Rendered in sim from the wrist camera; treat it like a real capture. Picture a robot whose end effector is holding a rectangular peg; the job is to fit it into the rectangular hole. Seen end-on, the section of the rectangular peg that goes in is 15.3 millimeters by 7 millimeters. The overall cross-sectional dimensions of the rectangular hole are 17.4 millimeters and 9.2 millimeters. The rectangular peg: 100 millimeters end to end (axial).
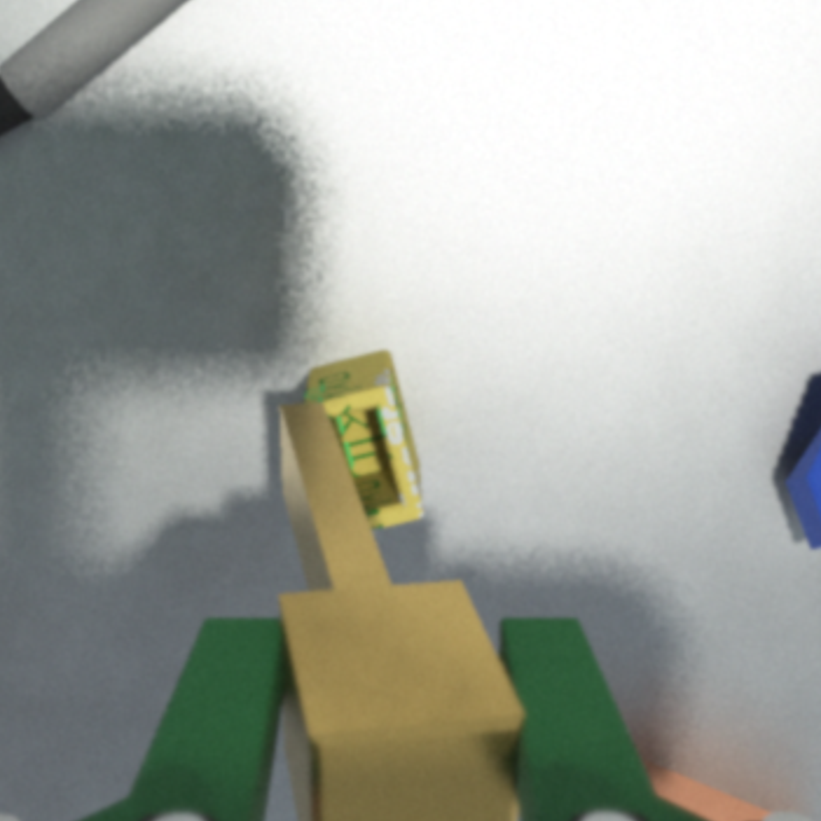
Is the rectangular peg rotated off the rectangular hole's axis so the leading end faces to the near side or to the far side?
near side
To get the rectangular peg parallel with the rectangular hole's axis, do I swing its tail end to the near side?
yes
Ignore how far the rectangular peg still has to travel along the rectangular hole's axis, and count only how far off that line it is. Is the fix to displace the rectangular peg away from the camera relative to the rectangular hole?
Yes
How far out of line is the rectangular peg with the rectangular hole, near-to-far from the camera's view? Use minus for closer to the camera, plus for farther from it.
-3 mm
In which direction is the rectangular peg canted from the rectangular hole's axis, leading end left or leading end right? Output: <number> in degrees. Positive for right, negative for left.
-11
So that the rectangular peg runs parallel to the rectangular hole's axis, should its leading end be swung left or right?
right
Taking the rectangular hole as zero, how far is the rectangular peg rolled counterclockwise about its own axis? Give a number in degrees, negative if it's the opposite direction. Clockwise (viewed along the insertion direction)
-14
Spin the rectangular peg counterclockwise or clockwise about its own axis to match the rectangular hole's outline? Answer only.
counterclockwise
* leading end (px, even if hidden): [301, 445]
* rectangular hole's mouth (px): [363, 463]
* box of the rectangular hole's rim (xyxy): [322, 408, 402, 517]
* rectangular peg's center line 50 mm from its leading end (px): [346, 587]
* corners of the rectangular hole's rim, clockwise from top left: [322, 421], [376, 408], [402, 504], [350, 517]
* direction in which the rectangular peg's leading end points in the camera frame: [-0.19, -0.48, 0.85]
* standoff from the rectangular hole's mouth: 4 mm
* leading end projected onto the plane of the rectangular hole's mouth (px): [303, 438]
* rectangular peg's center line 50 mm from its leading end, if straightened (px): [279, 557]
